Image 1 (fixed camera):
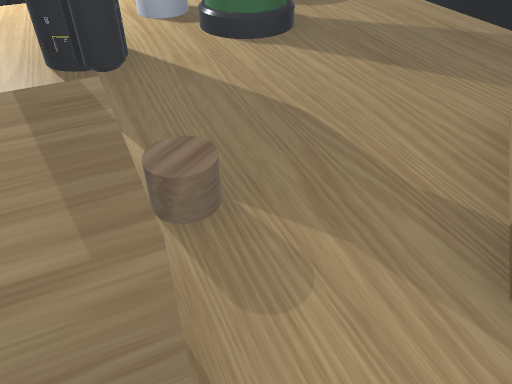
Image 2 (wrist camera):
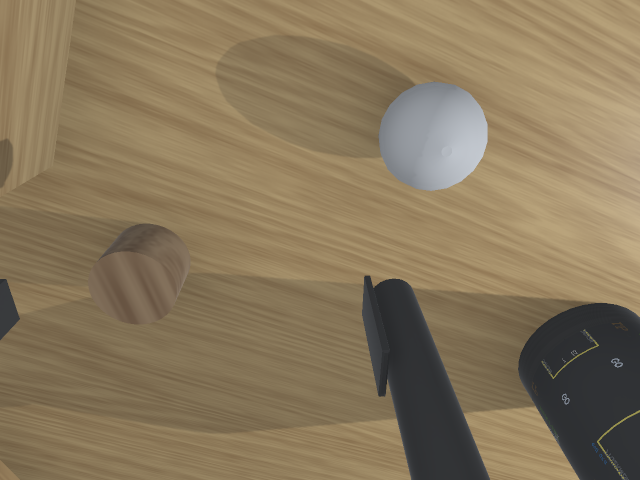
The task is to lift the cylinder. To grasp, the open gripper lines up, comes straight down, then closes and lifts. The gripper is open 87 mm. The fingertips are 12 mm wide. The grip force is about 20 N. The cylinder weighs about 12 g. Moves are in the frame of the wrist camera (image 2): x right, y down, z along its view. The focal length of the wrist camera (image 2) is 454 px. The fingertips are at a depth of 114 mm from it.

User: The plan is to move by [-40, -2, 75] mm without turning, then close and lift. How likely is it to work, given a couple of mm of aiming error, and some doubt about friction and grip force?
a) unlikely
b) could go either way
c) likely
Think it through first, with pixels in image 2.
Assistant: Open fingertips: [40, 270] and [251, 268]
Their height above the table: 7 mm
Way in: clear.
The fingers overlap it by 18 mm from their tips.
Width at the pads: 31 mm
Once gripped, the pads press on it head-on.
Weight: about 12 g
Center of mass: [142, 272], 2 mm horizontally from the middle of where it's gripped
The pads can hold that.
Answer: c
